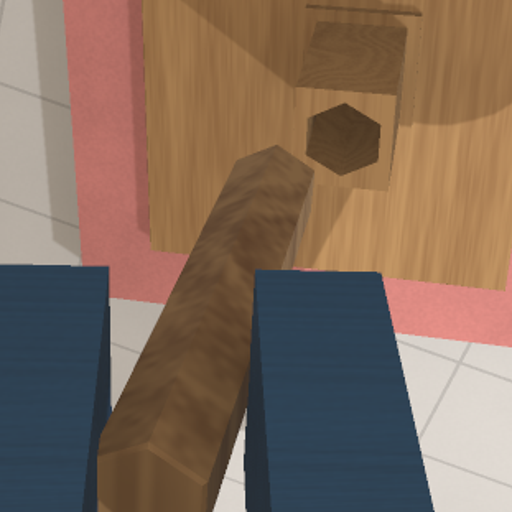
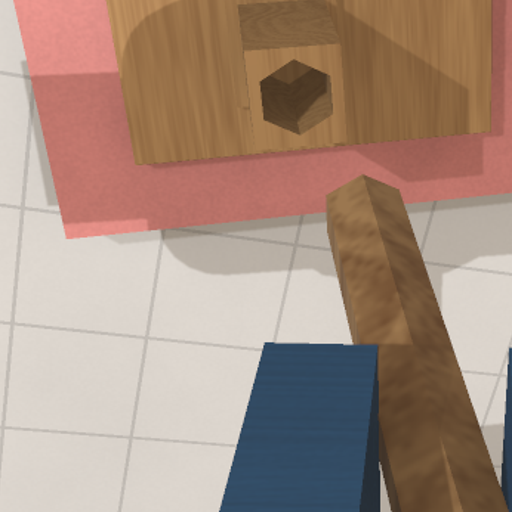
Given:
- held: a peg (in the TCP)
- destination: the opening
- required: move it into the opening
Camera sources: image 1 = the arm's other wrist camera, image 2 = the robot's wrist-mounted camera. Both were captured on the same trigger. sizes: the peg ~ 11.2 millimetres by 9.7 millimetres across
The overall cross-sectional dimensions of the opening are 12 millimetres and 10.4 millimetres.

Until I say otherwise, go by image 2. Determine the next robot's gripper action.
Tilt the peg's rear end 6 degrees to the near side, pivoting on its tip. Move the peg 4.8 mm left and 7.6 mm to the near side. Then guide it straight in.
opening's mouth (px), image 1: (342, 140)
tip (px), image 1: (274, 184)
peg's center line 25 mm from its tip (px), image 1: (234, 282)
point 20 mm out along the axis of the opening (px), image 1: (325, 214)
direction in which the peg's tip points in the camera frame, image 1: [0.23, -0.42, 0.88]
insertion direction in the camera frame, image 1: [0.22, -0.52, 0.83]
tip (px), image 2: (362, 208)
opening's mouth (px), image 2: (297, 98)
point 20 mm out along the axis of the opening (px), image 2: (309, 151)
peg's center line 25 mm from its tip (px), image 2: (395, 325)
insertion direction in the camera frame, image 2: [-0.20, -0.50, 0.84]
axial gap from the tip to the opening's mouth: 25.0 mm
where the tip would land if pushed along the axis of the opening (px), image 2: (340, 136)
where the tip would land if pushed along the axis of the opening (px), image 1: (302, 94)
